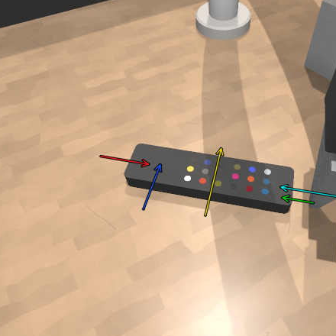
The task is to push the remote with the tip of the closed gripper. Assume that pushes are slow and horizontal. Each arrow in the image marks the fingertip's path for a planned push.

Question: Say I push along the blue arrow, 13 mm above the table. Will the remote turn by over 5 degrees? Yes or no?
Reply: Yes
